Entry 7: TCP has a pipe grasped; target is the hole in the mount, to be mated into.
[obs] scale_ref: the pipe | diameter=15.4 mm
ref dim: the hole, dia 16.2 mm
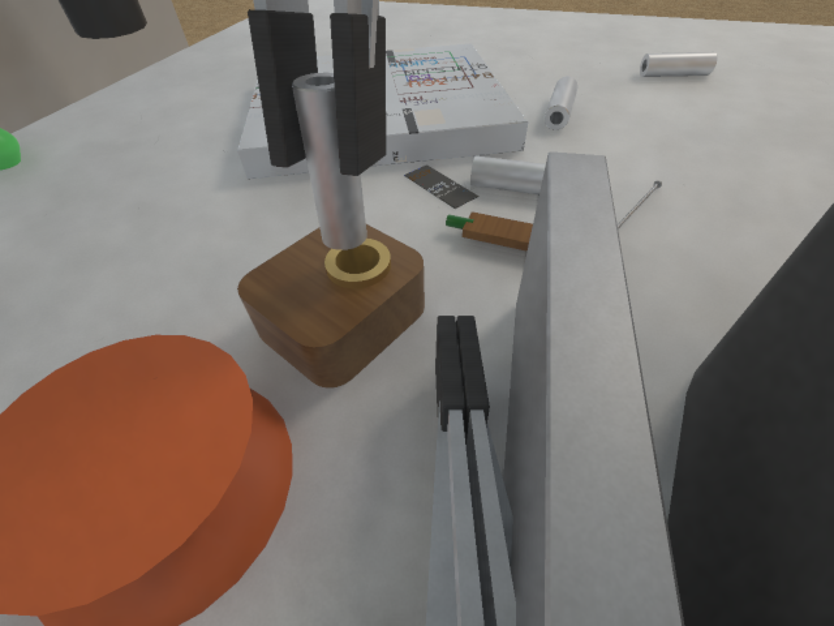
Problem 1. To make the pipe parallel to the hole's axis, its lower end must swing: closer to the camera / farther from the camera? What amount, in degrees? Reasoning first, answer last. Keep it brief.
Lower end at (344, 236)
30 mm back along its center line: (331, 151)
If it were straight, that would be at (328, 155)
The difference has a component of 3.0 px farther from the camera
At about 1.65 px/mm, that's 3.0 / 1.65 = 1.8 mm
Its back end leans asin(1.8 / 30) = 3° that way, so its lower end points closer to the camera
Answer: 3 degrees farther
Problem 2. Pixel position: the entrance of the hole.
(357, 258)
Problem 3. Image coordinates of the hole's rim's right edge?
(379, 254)
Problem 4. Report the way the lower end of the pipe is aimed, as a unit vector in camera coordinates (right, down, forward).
[0.01, 0.71, 0.70]
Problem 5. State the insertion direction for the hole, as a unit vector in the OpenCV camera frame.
[0.03, 0.66, 0.75]
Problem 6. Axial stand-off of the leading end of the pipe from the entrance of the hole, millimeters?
10.0 mm
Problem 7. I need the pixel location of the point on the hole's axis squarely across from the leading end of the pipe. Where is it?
(353, 236)
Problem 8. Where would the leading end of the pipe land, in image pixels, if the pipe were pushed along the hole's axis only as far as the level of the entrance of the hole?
(349, 258)
